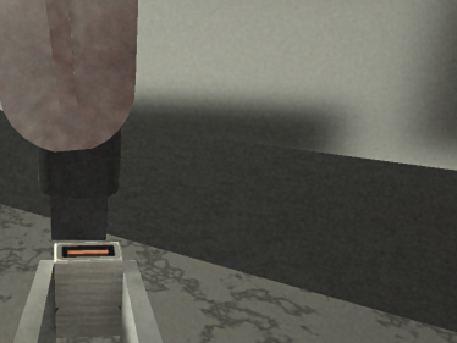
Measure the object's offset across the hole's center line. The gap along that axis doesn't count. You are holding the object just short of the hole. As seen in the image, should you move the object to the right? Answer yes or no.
Yes

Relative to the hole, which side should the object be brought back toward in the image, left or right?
Right

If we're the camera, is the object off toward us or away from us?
toward us

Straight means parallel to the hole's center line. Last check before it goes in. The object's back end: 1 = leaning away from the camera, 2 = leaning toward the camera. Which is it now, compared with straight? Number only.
2

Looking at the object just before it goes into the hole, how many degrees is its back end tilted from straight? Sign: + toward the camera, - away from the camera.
+4°
